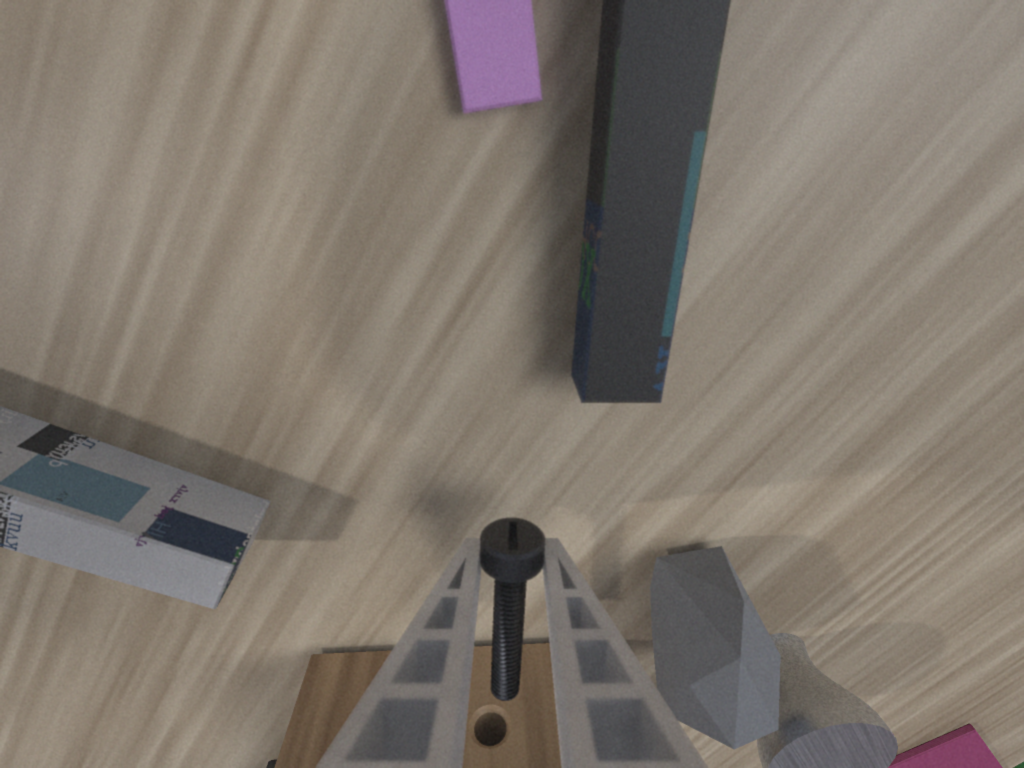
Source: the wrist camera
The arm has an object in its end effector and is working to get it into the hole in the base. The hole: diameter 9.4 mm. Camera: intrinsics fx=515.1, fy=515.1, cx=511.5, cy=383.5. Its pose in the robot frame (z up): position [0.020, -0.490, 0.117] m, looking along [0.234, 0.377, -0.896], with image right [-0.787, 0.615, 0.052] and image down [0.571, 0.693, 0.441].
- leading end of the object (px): [504, 688]
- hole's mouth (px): [490, 725]
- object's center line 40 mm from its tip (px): [511, 568]
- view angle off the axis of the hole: 30°
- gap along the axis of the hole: 19.8 mm
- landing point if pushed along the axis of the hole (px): [505, 732]
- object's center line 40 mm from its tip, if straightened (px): [503, 578]
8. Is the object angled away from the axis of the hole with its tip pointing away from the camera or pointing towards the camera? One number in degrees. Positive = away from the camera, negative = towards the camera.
-4
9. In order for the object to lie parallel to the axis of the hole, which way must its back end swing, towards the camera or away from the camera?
towards
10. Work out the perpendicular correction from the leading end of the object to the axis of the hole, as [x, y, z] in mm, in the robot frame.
[3.4, -2.6, -2.1]
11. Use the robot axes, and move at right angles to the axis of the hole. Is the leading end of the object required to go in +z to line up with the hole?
no
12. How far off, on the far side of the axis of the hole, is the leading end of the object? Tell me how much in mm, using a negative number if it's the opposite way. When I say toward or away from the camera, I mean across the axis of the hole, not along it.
-2.1
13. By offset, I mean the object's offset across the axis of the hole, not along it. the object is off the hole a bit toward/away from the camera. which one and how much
toward, 2.1 mm
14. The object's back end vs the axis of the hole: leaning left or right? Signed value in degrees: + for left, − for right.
-3
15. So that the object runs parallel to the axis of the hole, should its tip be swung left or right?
right
